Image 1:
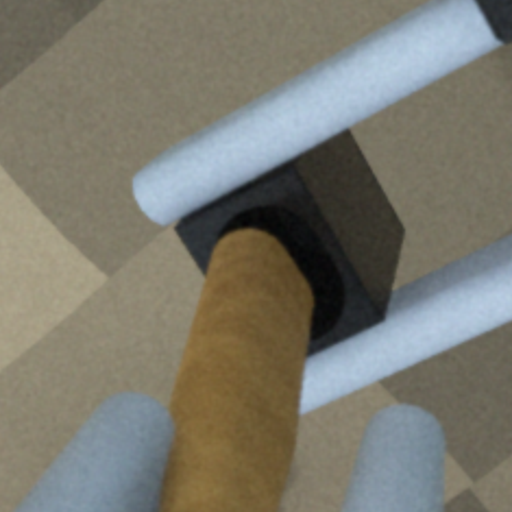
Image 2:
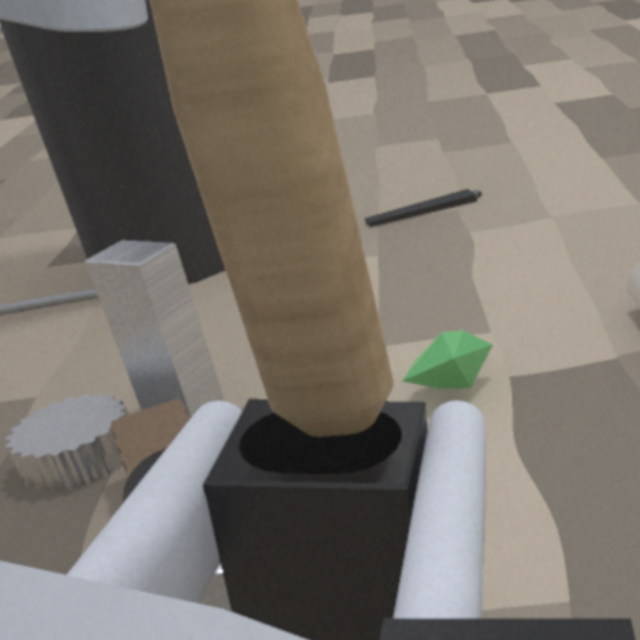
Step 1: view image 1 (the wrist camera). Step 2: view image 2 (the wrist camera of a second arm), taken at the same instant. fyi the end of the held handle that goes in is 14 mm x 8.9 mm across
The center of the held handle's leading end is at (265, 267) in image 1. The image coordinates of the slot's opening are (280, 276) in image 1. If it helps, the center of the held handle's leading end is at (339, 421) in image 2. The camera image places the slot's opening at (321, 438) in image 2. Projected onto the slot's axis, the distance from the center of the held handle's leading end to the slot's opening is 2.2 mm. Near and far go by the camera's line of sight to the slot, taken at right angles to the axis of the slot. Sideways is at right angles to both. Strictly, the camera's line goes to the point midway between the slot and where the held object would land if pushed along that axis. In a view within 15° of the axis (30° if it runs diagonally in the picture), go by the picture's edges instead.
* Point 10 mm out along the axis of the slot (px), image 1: (266, 305)
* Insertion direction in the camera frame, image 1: [0.00, -0.41, 0.91]
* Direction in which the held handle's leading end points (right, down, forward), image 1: [-0.08, -0.50, 0.86]
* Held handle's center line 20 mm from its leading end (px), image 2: (295, 260)
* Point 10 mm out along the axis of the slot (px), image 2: (310, 362)
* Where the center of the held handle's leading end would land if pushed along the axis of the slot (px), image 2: (341, 436)
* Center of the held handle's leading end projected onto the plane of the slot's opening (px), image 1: (268, 261)

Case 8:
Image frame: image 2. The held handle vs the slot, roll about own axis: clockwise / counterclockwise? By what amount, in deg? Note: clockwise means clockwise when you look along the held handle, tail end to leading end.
1 degree counterclockwise

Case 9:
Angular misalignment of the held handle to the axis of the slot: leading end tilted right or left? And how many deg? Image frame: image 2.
7 degrees right

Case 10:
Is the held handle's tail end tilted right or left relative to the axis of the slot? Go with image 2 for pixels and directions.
Left

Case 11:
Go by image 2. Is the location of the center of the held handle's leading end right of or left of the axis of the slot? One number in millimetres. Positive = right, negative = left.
2.3

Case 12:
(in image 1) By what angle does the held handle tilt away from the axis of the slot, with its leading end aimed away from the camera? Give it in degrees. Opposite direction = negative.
-3

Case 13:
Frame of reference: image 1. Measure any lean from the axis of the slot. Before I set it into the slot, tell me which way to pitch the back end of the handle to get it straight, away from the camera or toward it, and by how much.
Toward the camera by 3°
